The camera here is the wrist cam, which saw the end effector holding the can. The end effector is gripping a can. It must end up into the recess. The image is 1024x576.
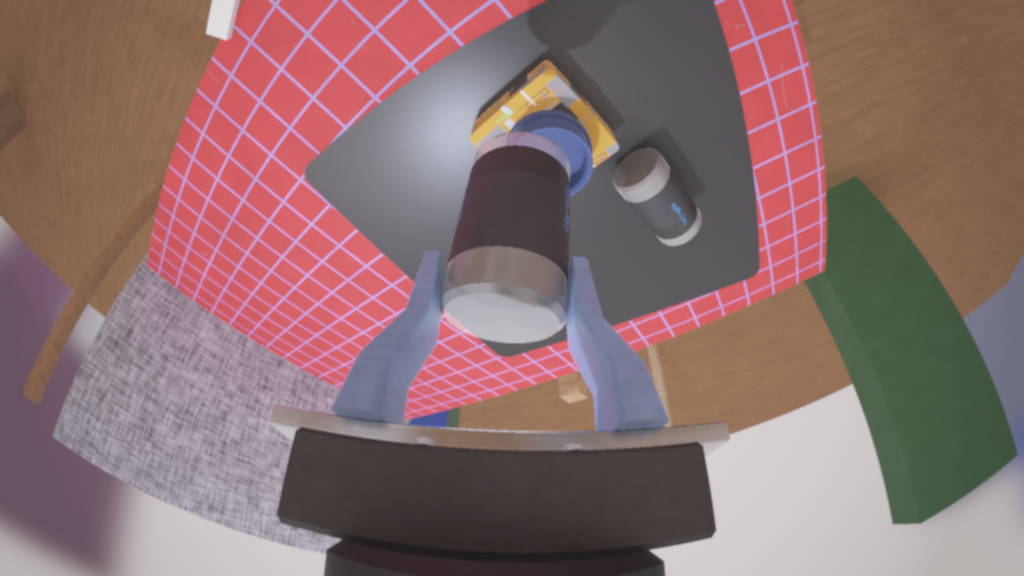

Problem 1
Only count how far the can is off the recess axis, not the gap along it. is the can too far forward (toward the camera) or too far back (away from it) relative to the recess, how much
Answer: too far forward, 34 mm
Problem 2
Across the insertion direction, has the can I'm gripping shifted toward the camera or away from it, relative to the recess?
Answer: It has shifted toward the camera.
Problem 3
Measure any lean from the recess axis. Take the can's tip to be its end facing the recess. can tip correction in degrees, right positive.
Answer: -6
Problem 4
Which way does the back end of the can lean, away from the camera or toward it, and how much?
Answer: Away from the camera, 11 degrees.
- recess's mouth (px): (550, 166)
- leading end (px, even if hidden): (521, 167)
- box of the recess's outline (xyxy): [514, 133, 587, 196]
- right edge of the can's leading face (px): (565, 167)
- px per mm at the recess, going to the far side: 1.4
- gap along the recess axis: 58 mm
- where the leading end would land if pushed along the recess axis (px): (521, 118)
